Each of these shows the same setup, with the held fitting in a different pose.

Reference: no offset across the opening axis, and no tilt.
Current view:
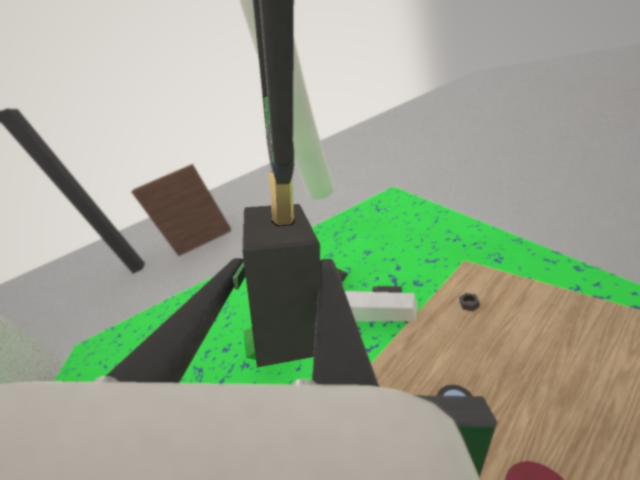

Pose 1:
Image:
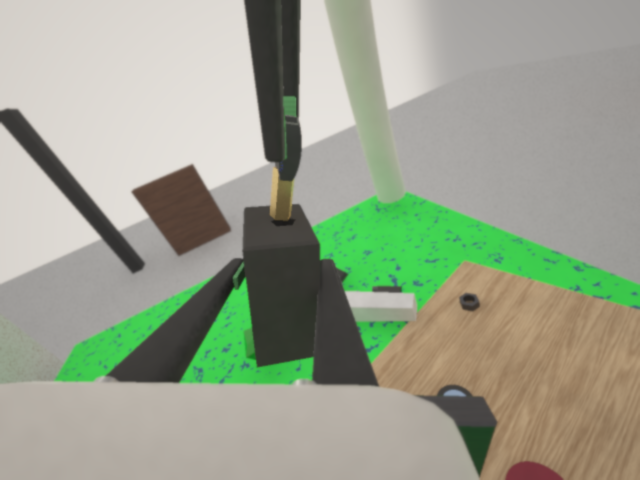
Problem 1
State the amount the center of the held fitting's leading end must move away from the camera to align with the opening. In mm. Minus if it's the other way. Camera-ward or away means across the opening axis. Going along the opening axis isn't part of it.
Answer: -3.6
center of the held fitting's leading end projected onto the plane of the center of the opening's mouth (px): [280, 218]
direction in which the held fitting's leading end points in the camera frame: [-0.14, 0.90, 0.41]
